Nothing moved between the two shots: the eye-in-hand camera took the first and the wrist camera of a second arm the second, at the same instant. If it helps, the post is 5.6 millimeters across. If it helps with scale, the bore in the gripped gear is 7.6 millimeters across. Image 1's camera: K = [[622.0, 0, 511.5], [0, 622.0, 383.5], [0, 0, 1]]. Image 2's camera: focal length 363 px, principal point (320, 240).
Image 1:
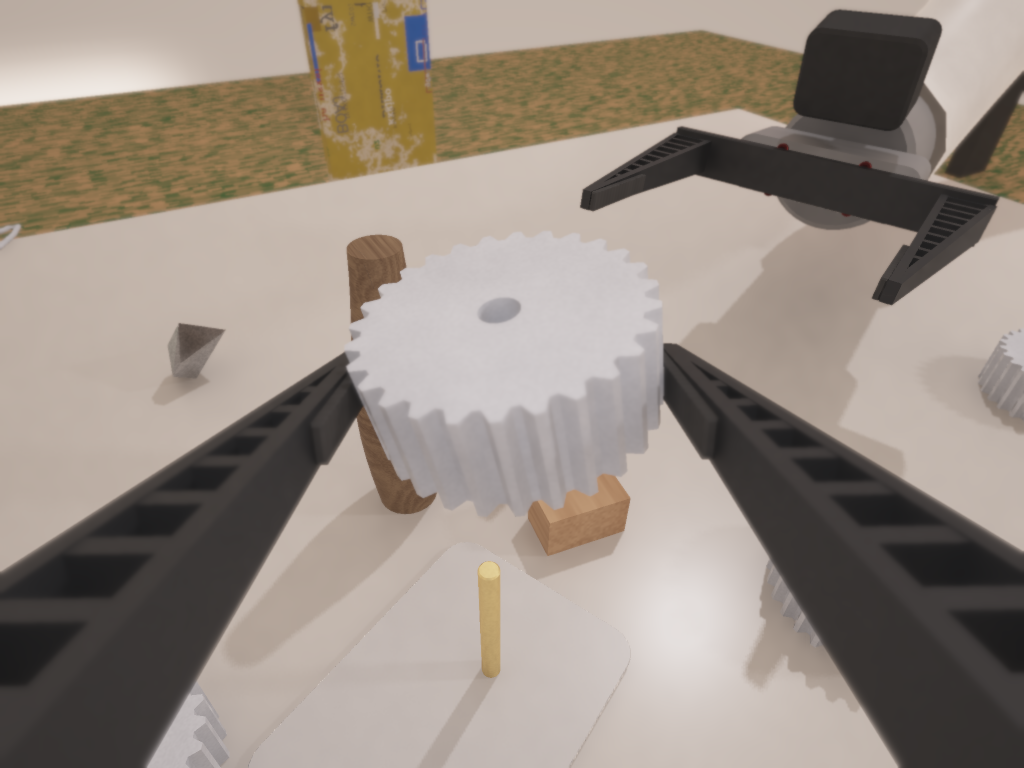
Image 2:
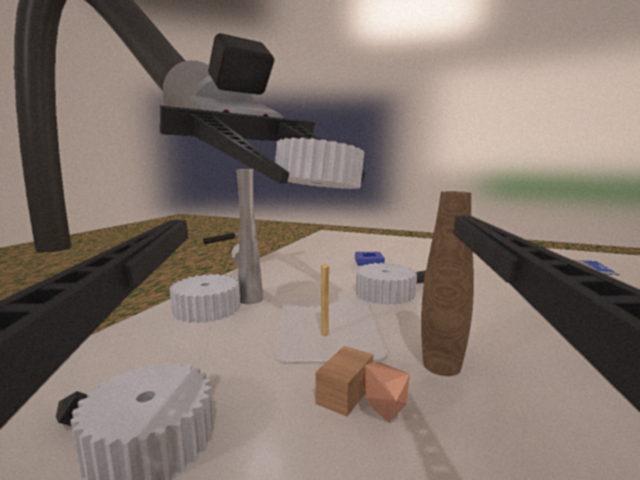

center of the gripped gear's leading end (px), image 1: (519, 401)
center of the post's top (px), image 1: (488, 569)
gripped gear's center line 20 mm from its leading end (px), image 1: (500, 316)
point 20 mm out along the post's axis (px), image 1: (487, 517)
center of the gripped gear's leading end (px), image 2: (316, 183)
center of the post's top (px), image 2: (325, 265)
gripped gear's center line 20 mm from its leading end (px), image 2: (320, 150)
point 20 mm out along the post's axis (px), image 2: (325, 236)
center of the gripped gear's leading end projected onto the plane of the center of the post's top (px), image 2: (317, 267)
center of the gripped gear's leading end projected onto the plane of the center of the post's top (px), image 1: (515, 569)
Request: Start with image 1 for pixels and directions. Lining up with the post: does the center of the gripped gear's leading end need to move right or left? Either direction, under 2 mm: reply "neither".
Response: left
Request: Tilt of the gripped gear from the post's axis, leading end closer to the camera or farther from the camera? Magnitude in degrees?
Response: farther, 2 degrees
